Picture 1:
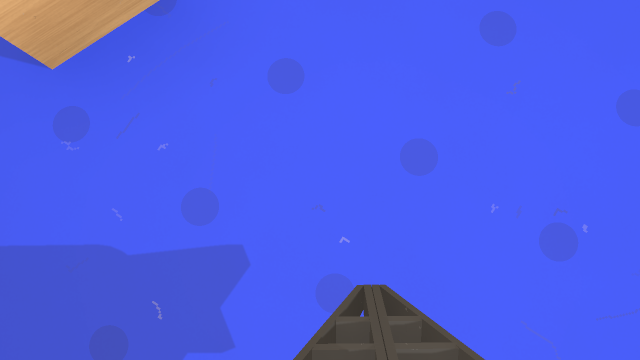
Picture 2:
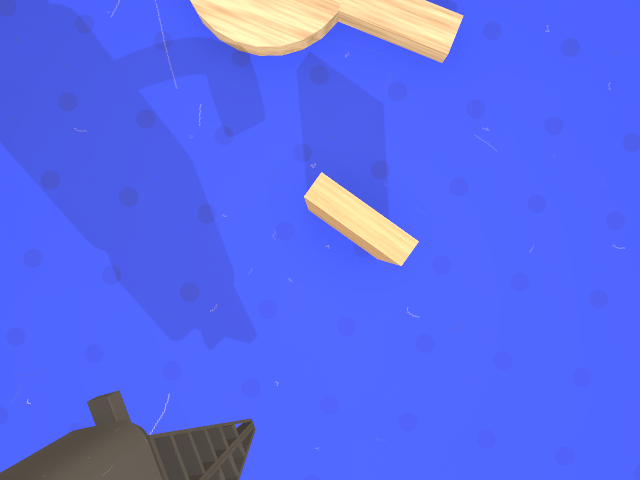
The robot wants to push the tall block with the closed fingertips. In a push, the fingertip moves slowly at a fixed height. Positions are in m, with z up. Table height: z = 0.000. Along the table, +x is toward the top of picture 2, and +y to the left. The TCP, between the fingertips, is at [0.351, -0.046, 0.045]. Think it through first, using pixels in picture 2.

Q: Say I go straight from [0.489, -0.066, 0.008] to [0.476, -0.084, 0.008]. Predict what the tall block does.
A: Center of mass: [354, 223]
Path: [289, 183] to [318, 203]
The line of the push goes through the center of mass.
That leaves almost no lever to turn it.
Answer: It slides along with almost no turn.
